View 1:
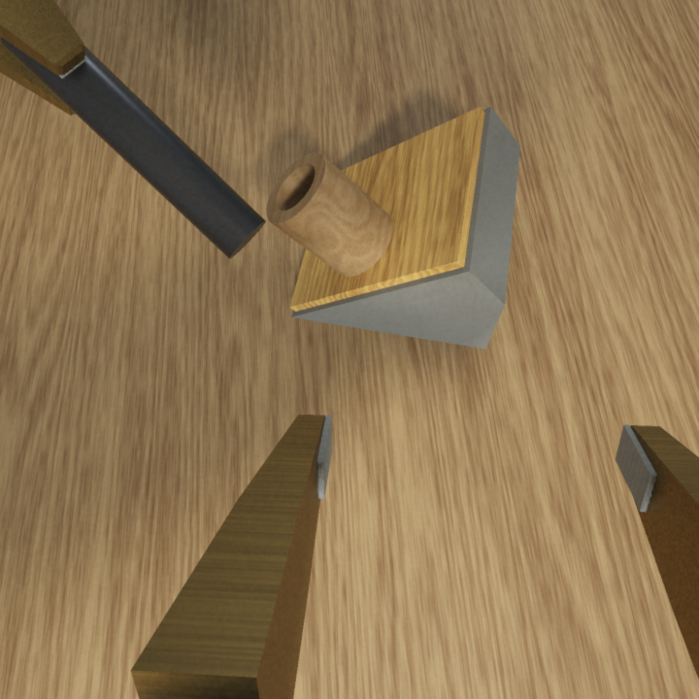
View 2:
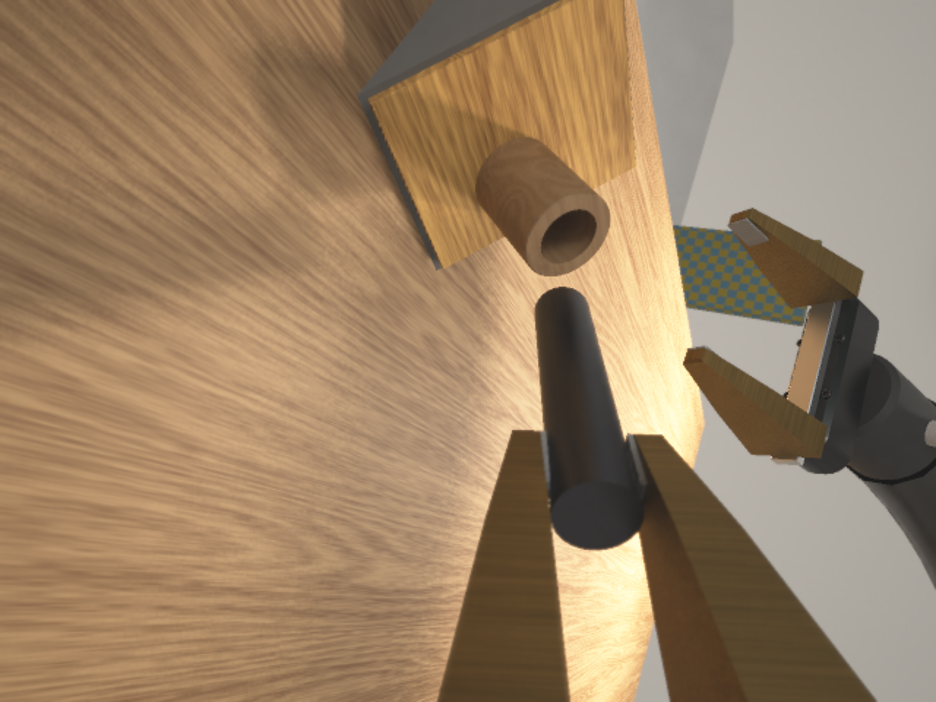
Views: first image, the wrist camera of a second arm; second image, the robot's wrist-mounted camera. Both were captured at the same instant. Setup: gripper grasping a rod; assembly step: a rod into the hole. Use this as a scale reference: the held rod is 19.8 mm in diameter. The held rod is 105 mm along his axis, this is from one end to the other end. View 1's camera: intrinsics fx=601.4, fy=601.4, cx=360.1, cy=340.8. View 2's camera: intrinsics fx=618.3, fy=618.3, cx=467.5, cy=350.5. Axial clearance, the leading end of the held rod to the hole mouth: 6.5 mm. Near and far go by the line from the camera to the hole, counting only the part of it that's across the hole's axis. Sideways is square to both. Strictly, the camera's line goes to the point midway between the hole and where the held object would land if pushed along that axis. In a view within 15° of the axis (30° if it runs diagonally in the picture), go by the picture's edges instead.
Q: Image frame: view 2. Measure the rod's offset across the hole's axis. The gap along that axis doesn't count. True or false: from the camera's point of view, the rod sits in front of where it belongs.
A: False
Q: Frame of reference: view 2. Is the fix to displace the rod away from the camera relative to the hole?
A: No
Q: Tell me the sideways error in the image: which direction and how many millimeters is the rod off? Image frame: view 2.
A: Left, 18 mm
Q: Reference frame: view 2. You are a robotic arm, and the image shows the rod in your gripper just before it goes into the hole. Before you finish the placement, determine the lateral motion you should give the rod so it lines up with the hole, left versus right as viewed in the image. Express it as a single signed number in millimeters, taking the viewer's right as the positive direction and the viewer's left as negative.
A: +18 mm
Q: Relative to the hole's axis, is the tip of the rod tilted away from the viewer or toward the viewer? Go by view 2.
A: away
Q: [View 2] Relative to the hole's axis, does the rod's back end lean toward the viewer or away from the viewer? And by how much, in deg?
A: toward, 30°
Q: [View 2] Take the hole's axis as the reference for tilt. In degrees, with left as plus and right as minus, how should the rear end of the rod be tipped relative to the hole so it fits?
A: -10°
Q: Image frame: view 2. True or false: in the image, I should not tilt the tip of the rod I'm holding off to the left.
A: False
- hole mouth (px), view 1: [295, 187]
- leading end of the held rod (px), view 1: [247, 240]
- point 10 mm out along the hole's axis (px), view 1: [276, 171]
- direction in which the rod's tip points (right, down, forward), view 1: [0.71, 0.68, 0.16]
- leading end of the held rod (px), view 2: [561, 312]
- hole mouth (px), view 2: [568, 237]
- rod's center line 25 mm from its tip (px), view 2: [567, 344]
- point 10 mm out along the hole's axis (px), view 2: [584, 253]
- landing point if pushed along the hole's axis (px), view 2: [553, 301]
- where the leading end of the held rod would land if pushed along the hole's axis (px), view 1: [260, 249]
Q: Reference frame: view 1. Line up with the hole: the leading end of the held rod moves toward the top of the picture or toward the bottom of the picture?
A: up
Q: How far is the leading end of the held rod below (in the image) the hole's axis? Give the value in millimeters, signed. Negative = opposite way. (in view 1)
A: 27
